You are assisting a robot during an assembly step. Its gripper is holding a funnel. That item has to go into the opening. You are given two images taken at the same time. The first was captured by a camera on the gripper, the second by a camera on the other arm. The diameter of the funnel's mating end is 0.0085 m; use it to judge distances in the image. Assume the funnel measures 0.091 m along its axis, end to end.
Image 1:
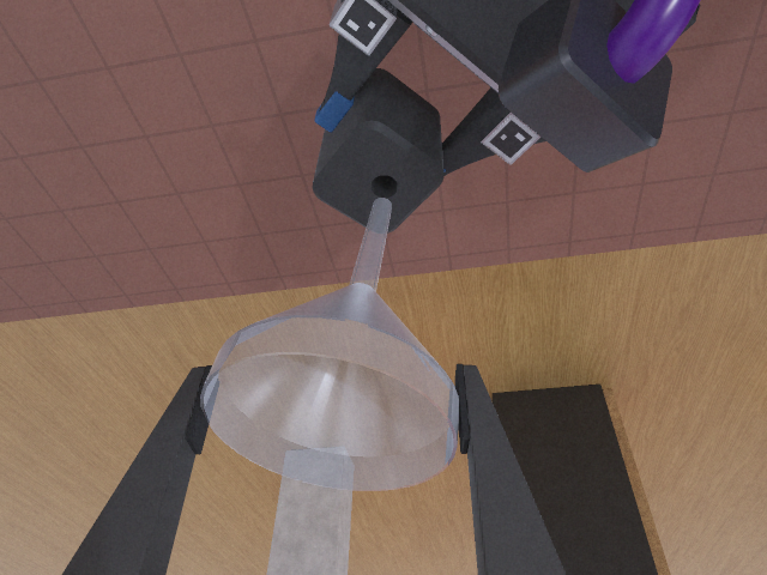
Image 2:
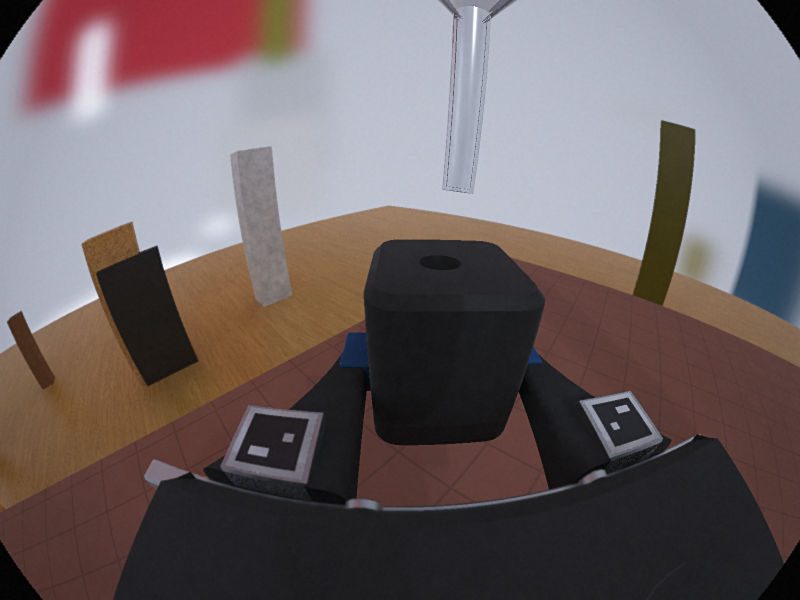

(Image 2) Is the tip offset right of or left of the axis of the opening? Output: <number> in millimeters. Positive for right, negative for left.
+3.2
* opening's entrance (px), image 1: (384, 186)
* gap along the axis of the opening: 17.7 mm
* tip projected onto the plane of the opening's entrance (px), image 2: (452, 267)
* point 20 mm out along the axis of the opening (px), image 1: (382, 219)
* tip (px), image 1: (382, 205)
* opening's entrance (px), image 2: (439, 262)

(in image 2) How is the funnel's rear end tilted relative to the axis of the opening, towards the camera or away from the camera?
away

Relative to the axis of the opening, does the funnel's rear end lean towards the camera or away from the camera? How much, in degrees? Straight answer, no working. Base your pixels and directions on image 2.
5° away

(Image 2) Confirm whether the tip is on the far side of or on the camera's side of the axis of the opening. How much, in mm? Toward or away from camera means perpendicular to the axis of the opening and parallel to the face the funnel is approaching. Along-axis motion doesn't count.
3.1 mm to the camera's side

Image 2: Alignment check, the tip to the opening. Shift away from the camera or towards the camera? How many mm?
3.1 mm away
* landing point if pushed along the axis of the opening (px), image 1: (384, 177)
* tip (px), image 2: (457, 191)
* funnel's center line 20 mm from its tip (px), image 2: (466, 103)
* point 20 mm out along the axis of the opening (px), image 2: (443, 179)
